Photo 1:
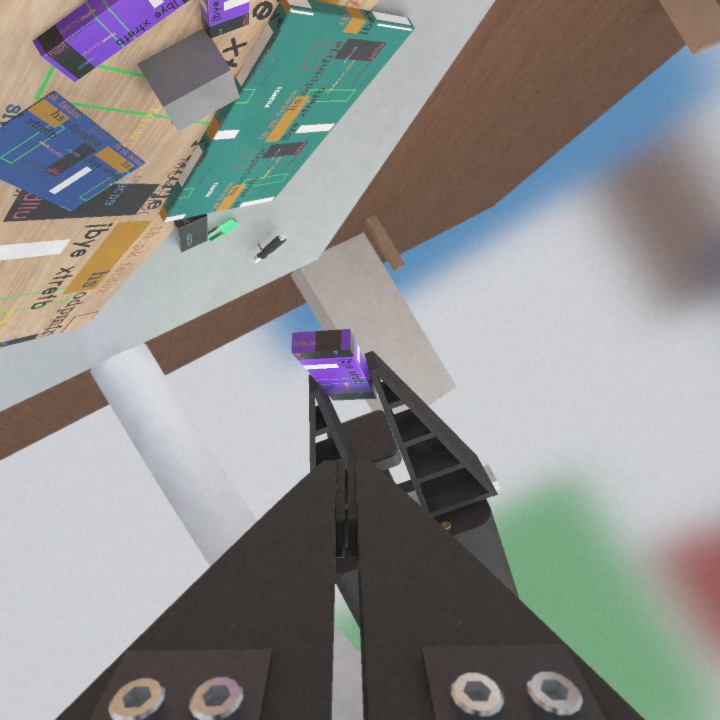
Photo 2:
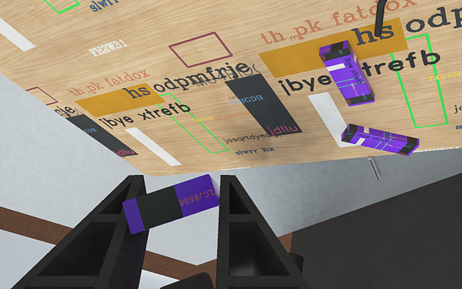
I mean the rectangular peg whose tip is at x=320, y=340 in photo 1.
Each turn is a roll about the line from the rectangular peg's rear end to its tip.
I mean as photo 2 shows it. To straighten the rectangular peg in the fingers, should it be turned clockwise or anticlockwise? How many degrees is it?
clockwise, 18°
